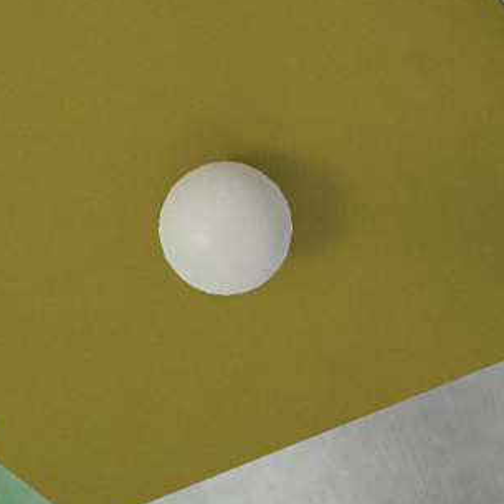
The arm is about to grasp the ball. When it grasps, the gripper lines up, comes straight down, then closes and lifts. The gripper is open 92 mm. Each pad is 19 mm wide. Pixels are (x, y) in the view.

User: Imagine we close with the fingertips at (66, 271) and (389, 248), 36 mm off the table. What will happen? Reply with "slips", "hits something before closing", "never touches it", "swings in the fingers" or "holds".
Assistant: slips
